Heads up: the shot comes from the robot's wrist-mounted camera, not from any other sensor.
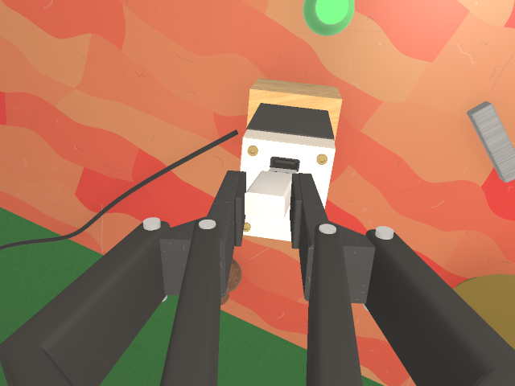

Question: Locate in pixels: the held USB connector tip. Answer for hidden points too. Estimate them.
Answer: (283, 173)

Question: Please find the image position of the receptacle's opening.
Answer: (284, 164)

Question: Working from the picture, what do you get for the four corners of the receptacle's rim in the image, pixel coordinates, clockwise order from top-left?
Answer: (272, 157), (298, 161), (296, 170), (271, 167)

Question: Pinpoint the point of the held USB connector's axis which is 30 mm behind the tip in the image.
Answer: (268, 198)

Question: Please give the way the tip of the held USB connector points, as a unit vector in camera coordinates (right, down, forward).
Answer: [0.25, -0.37, 0.89]

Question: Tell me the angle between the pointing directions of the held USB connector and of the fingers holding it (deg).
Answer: 12.1°

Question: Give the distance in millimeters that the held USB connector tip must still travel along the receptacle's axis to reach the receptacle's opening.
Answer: 12.1 mm

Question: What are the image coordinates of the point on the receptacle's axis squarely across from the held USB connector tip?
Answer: (283, 173)

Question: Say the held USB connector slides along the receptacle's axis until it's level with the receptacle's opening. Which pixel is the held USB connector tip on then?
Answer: (284, 164)

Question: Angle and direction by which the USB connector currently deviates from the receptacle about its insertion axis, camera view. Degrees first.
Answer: 4.0° counterclockwise

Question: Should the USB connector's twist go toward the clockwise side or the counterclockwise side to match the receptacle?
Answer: clockwise

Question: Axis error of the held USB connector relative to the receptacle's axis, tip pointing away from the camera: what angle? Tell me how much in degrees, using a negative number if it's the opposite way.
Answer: +0.1
